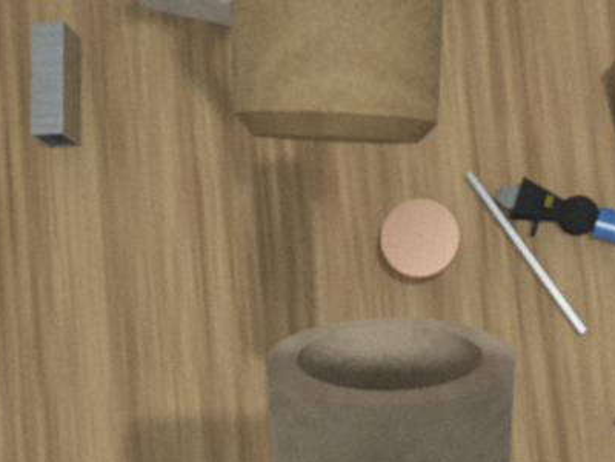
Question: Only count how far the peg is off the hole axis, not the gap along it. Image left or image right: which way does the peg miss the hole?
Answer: Image left

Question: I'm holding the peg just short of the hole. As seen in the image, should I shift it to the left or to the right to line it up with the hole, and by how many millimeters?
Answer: To the right, 6 mm

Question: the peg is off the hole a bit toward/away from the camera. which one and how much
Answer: toward, 5 mm

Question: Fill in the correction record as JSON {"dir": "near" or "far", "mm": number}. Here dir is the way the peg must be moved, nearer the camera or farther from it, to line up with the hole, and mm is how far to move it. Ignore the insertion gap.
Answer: {"dir": "far", "mm": 5}

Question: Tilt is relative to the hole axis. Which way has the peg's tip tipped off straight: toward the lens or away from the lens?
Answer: Toward the lens, by 5°.

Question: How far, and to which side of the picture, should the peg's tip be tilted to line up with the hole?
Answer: 3° to the right
